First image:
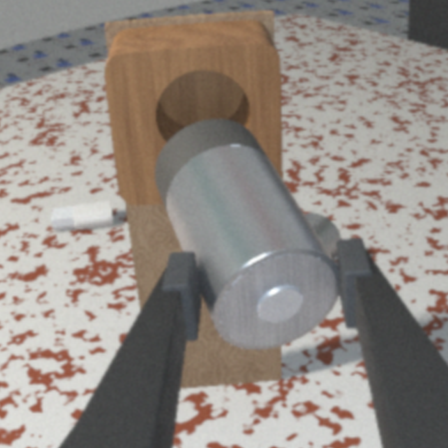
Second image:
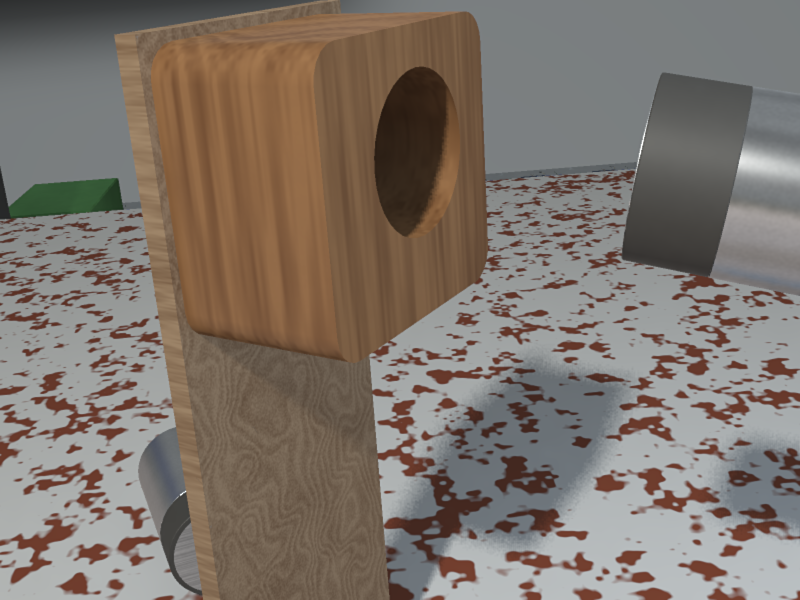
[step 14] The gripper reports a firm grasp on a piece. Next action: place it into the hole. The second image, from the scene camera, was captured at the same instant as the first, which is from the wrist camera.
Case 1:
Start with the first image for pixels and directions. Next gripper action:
Tilt the piece's rear end 13° to the left and 11° toward the viewer, pivoting on its tip. Then guide it straight in.
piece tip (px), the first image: (208, 166)
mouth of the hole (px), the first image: (203, 115)
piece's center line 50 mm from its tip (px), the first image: (263, 273)
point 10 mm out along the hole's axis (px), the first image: (204, 125)
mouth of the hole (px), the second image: (420, 153)
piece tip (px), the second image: (640, 167)
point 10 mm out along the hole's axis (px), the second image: (465, 156)
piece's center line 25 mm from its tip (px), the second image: (789, 194)
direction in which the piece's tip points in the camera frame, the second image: [-0.95, -0.21, 0.24]
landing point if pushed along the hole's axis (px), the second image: (420, 153)
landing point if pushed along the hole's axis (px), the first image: (203, 115)
